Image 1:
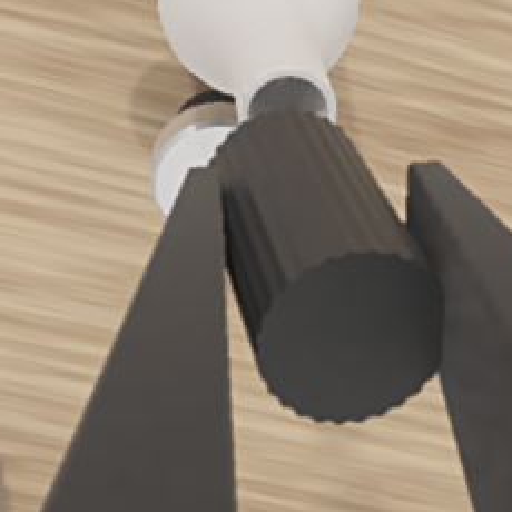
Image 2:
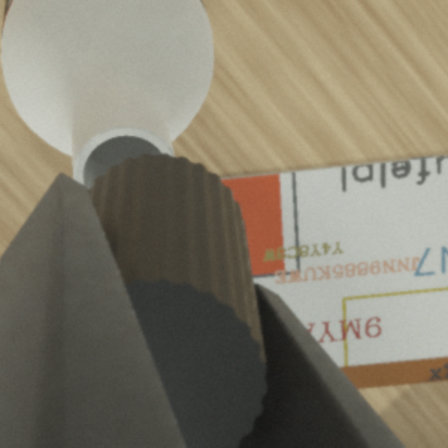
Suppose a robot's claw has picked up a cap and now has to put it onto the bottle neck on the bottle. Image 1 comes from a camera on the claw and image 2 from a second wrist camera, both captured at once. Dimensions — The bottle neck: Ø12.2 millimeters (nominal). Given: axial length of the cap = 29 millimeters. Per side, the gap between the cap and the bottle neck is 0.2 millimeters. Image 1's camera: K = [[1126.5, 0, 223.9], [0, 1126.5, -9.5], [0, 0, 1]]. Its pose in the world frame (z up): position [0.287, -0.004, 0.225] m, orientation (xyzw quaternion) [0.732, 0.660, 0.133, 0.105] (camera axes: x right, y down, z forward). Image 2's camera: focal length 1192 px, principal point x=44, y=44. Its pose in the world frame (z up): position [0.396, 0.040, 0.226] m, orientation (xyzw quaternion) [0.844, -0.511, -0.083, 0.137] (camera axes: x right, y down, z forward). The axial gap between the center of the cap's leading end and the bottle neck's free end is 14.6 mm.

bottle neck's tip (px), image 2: x=125, y=175
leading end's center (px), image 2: x=159, y=233
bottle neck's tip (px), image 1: x=287, y=113
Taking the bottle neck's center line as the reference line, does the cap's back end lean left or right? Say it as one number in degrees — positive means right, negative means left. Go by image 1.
+7
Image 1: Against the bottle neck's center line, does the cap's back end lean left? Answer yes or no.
no
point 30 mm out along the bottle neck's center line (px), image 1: x=321, y=245
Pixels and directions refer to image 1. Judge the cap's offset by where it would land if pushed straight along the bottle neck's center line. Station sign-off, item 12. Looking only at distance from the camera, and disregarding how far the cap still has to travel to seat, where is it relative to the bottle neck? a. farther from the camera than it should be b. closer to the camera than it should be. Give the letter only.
a
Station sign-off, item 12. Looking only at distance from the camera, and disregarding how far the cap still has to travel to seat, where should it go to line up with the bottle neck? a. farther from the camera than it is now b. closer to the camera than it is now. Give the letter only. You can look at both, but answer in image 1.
b
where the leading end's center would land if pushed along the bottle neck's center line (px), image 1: x=270, y=123
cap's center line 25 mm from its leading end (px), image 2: x=156, y=354
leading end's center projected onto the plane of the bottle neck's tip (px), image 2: x=147, y=175
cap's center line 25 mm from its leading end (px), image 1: x=343, y=313
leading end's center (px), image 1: x=282, y=181
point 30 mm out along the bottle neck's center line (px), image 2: x=146, y=311
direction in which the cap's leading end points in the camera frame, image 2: [0.10, -0.26, 0.96]
